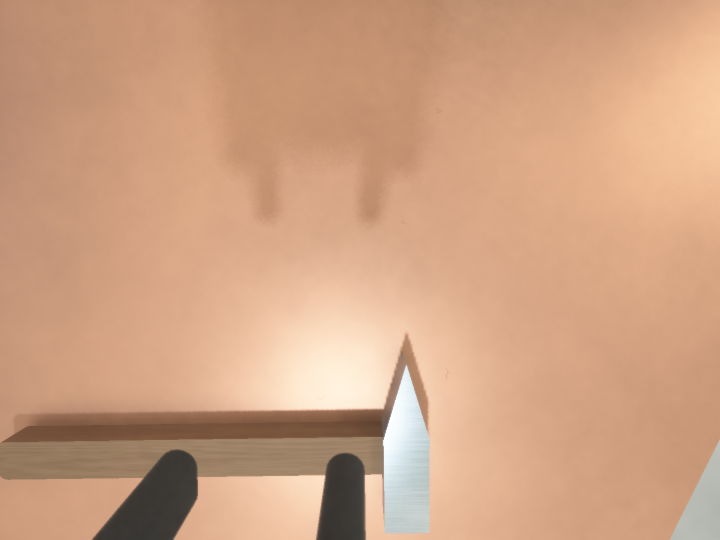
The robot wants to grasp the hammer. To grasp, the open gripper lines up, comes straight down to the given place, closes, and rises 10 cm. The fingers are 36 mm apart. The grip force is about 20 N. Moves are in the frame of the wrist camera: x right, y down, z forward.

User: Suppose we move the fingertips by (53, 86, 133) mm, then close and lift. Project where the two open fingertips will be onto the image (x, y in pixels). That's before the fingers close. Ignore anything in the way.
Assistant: (371, 513) and (432, 514)

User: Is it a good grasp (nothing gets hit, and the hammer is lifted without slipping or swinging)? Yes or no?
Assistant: Yes

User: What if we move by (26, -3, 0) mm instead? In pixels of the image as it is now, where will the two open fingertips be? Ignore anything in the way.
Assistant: (291, 470) and (418, 472)

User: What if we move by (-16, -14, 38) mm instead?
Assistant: (193, 390) and (289, 392)

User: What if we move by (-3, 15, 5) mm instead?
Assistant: (194, 521) and (316, 523)

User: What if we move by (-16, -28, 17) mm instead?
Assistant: (168, 366) and (279, 368)
